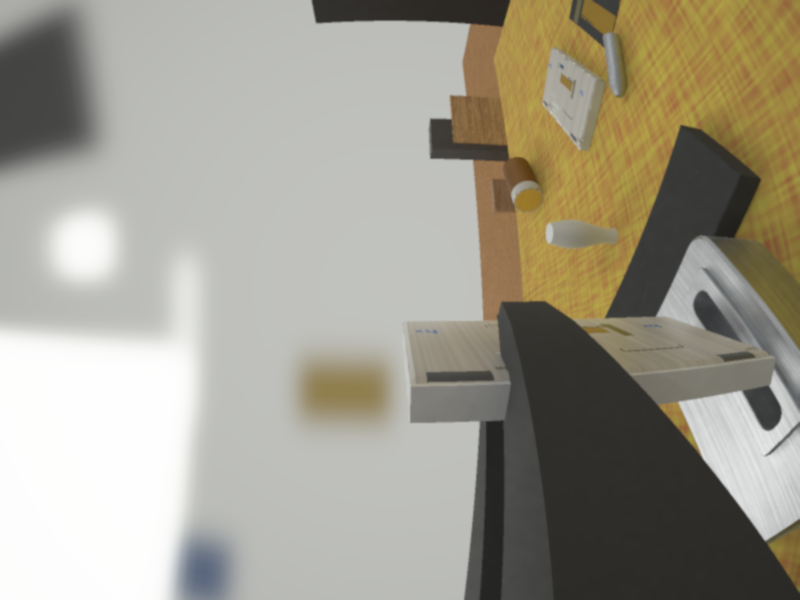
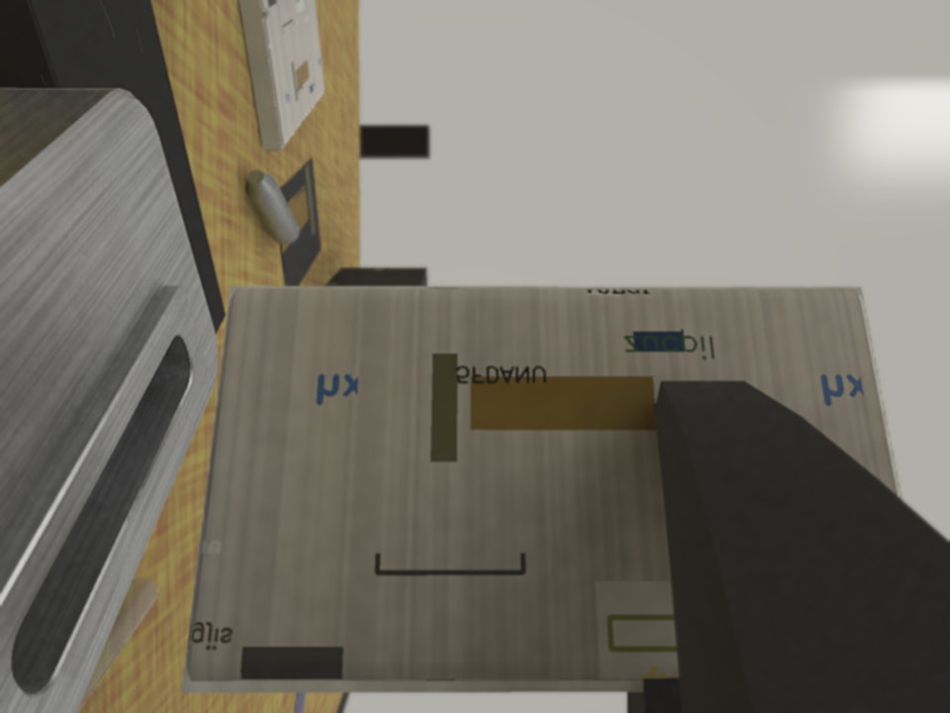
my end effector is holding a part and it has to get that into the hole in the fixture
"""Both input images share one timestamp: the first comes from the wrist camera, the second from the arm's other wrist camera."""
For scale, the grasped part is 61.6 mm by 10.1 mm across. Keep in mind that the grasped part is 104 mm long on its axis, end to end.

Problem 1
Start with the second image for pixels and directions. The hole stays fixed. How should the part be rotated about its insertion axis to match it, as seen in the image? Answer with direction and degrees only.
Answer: clockwise 32 degrees
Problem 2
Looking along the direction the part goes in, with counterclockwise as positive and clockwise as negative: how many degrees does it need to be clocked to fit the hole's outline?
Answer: -32°
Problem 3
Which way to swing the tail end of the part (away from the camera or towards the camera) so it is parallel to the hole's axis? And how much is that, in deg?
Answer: 0°
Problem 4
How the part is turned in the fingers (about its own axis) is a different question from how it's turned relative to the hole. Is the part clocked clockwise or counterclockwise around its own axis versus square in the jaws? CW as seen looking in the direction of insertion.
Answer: Counterclockwise
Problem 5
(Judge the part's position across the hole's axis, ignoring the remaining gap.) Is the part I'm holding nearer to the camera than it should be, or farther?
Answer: It's farther than it should be.
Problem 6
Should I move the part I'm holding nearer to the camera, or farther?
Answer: I should move it nearer.
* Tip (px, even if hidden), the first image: [709, 345]
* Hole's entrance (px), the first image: [734, 354]
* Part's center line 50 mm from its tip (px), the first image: [588, 354]
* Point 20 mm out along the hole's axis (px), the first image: [696, 359]
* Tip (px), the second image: [217, 471]
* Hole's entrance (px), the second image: [124, 479]
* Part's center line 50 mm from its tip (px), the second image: [538, 471]
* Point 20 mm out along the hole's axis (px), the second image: [258, 479]
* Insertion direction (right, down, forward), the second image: [-1.00, 0.00, 0.00]
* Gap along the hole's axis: 0.013 m
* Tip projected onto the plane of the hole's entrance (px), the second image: [137, 471]
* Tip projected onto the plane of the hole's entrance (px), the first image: [732, 343]
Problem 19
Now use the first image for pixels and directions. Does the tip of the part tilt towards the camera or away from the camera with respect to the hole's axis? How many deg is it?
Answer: 0°
